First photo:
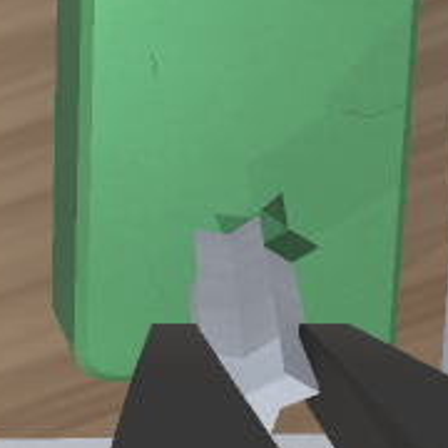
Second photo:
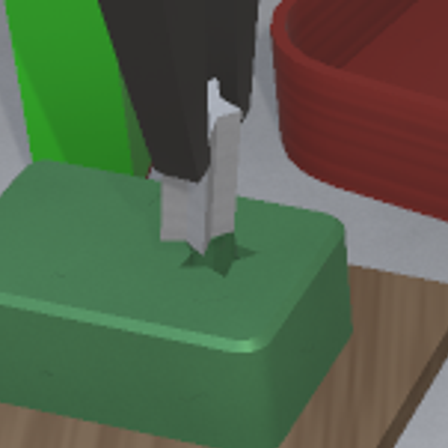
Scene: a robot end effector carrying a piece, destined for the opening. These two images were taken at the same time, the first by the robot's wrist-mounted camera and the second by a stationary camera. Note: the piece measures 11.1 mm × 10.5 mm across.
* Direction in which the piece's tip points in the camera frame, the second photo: [-0.16, 0.50, 0.85]

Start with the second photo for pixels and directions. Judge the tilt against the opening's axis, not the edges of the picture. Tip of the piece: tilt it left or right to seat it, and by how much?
Right by 6.5°

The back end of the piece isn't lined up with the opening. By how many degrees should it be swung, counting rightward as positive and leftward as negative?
-6.5°
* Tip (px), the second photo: [194, 225]
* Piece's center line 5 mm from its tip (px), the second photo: [195, 203]
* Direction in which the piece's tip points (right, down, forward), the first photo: [0.15, -0.42, 0.89]
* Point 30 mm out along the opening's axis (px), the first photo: [353, 322]
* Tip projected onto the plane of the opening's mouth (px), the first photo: [218, 244]
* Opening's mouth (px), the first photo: [261, 247]

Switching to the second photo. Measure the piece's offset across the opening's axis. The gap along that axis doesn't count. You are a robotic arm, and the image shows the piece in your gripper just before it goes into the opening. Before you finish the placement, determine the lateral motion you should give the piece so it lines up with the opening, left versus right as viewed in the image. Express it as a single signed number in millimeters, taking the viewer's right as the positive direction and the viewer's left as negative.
+2.7 mm

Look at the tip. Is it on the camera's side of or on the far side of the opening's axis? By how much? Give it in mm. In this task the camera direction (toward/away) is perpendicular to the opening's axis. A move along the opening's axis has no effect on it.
4.1 mm to the camera's side

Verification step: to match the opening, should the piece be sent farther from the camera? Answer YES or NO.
YES
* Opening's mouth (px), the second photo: [216, 253]
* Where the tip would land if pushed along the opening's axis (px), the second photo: [200, 270]
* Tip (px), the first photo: [236, 261]
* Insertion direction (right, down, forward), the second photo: [0.00, 0.71, 0.70]

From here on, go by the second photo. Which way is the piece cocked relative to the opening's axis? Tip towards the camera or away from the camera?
Away

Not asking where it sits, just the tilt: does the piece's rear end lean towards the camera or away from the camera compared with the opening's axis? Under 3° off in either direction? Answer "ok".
Towards
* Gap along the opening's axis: 7.9 mm
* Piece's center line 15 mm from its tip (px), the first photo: [245, 330]
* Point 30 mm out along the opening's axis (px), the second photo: [195, 78]
